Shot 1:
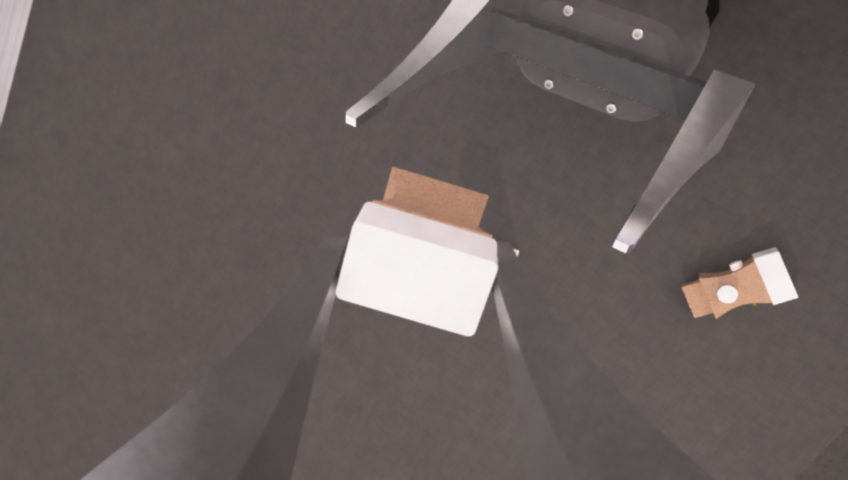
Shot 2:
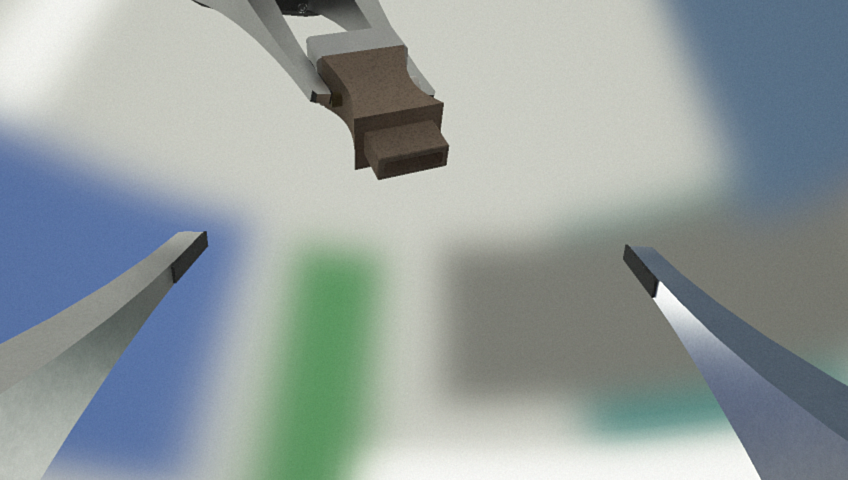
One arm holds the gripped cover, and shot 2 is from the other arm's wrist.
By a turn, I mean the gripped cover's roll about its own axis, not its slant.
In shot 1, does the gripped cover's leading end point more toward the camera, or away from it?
away
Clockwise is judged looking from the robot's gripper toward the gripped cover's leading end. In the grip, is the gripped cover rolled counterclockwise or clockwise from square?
clockwise
